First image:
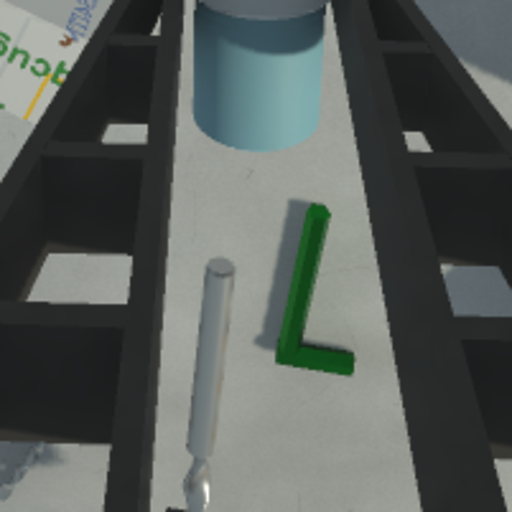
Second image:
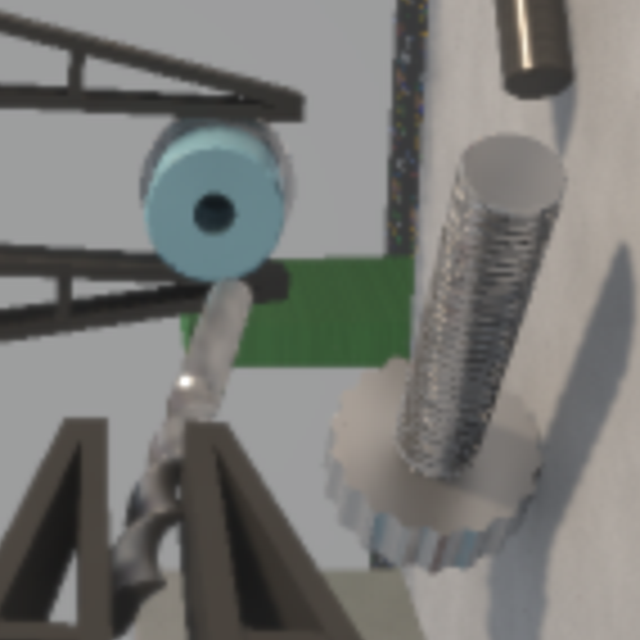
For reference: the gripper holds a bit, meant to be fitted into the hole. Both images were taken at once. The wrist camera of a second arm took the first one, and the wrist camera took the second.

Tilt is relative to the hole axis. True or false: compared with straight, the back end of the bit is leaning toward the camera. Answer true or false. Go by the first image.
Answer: true

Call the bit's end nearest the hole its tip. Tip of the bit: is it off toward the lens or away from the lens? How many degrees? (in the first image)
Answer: Away from the lens, 5°

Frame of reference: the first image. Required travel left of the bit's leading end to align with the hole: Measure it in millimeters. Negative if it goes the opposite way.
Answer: -3

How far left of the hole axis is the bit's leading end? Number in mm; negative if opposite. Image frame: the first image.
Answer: 3
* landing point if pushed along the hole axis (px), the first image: [225, 105]
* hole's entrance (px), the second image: [214, 214]
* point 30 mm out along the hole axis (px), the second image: [208, 275]
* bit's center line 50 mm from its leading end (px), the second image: [150, 531]
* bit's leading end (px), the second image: [230, 297]

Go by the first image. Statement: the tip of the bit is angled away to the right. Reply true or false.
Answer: true

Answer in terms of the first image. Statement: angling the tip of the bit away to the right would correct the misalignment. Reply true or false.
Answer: false
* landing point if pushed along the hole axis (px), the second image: [232, 248]
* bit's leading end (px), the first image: [221, 265]
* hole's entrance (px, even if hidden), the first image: [255, 116]

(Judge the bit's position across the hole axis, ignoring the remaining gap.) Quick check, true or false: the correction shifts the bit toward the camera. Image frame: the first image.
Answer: True

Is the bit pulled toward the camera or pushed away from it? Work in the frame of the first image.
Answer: pushed
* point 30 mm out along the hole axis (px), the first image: [247, 327]

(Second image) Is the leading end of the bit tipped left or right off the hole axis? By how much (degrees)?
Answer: right, 5 degrees

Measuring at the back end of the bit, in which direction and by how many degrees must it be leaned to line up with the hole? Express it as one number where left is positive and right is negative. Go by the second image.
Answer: -5°
